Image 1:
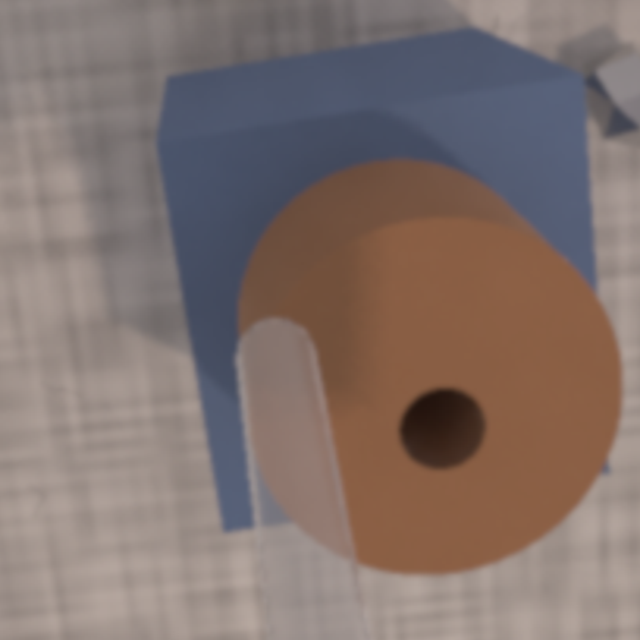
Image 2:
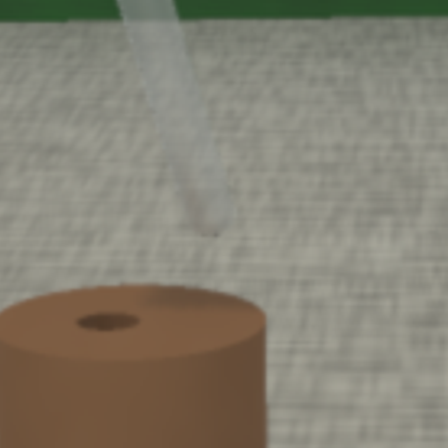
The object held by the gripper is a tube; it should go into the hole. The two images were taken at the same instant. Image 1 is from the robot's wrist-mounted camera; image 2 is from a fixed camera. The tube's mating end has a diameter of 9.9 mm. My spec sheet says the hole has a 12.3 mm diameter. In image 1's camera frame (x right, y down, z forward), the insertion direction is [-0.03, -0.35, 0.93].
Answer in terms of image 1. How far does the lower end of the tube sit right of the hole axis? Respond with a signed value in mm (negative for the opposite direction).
-17.5

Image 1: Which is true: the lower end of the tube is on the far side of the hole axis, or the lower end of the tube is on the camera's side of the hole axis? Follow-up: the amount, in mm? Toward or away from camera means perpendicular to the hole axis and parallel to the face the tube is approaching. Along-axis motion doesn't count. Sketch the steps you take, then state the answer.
Image 1: tip at (273, 337), hole at (442, 429)
Image 2: tip at (216, 235), hole at (108, 321)
Let g be the gap along the axis, d the offset away from image 1's camera, and s the offset to the right in image 1
s ≈ -17.5 mm
In image 1 it looks -19.8 mm out along the axis: 0.38 g + 0.92 d + 0.11 s = -19.8
In image 2 it looks 16.1 mm out along the axis: 0.96 g - 0.04 d - 0.27 s = 16.1
Solving: g = 10.9 mm, d = -23.9 mm
Final answer: Camera's side, 23.9 mm

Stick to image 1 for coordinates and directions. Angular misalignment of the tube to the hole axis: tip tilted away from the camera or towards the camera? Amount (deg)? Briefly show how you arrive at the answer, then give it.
If it were straight, the tube would be seen about 17° from end-on
It's seen about 33° from end-on
Its rear end leans 33 - 17 = 16° away from the camera, so its tip points towards the camera
Final answer: Towards, 16°
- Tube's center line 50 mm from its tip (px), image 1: (314, 605)
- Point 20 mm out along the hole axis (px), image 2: (105, 218)
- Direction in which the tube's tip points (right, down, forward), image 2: [0.31, 0.89, 0.33]
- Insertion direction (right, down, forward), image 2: [0.04, 0.93, 0.37]
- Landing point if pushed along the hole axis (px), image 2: (217, 290)
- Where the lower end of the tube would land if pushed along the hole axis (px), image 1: (268, 314)

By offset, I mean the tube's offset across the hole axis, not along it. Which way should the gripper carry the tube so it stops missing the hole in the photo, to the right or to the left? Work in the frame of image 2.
It should carry it to the left.

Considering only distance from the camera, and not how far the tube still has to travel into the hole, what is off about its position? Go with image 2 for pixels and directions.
It is too far from the camera

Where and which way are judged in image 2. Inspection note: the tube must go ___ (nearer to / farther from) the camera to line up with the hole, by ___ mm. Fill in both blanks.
Nearer to, 20.9 mm
